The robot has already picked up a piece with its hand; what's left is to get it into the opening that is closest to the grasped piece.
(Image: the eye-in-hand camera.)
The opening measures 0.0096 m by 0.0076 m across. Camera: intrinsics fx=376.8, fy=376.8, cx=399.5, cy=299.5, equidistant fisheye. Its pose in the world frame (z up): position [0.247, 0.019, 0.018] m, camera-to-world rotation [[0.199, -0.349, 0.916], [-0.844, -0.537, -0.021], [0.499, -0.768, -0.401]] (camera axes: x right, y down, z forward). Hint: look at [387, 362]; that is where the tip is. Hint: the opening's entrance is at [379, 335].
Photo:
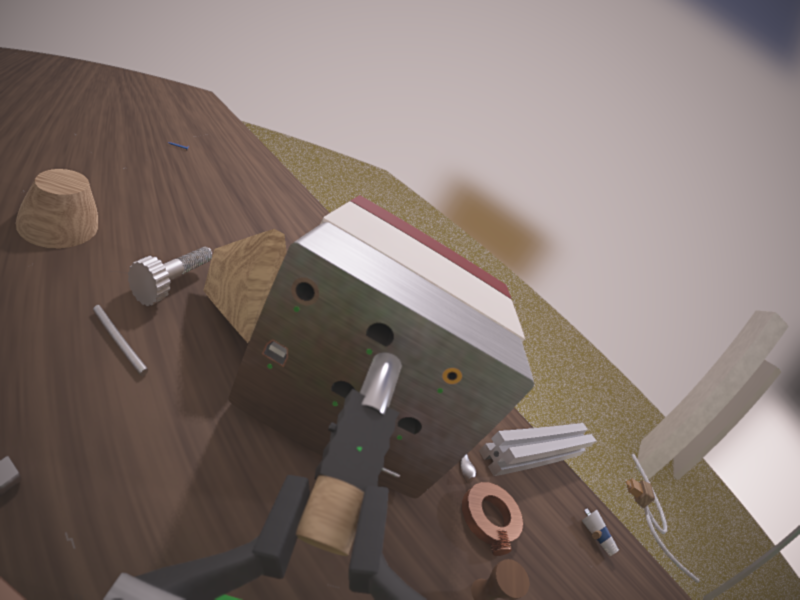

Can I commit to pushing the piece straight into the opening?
No. Tilt the piece's rear end 2 degrees to the right and 16 degrees nearer to the camera, pivoting on its tip. Shift the piece 5.1 mm to the left and 3.4 mm nearer to the camera. Then push it straight in.
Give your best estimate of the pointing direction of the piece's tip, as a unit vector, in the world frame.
[0.96, 0.11, 0.27]
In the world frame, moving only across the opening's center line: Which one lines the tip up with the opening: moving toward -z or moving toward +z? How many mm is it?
2.1 mm +z
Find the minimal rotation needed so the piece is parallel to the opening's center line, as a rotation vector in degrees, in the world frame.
[-1, 16, -2]
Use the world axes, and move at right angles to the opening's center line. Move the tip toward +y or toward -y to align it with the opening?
+y
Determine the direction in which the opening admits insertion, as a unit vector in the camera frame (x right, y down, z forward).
[0.13, -0.39, 0.91]
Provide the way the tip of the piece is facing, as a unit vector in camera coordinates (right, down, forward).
[0.23, -0.60, 0.76]
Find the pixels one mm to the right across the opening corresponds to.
3.0
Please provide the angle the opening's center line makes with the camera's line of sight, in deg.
31
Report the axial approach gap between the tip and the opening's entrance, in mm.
8.9
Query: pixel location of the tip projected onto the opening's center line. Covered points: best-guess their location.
[375, 348]
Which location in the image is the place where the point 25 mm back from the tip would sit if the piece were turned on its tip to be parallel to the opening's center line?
[373, 413]
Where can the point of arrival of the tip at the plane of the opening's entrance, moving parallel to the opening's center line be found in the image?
[391, 348]
